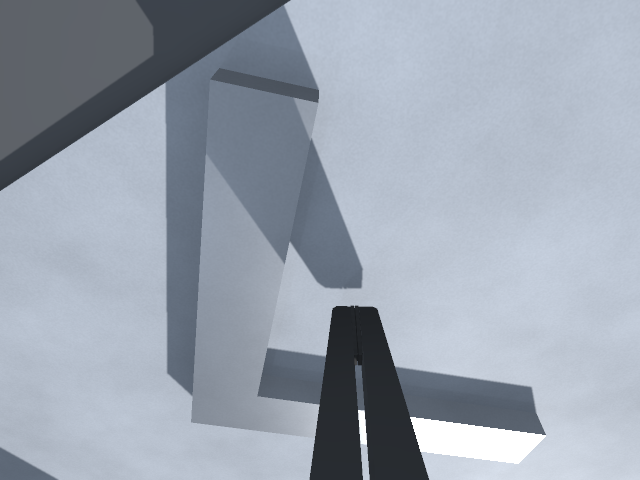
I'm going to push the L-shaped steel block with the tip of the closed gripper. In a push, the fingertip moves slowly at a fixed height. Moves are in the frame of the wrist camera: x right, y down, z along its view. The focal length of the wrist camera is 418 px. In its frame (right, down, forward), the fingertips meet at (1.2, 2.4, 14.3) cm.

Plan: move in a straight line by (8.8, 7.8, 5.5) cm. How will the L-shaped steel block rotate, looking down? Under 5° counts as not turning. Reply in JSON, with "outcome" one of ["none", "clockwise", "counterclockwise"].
{"outcome": "clockwise"}
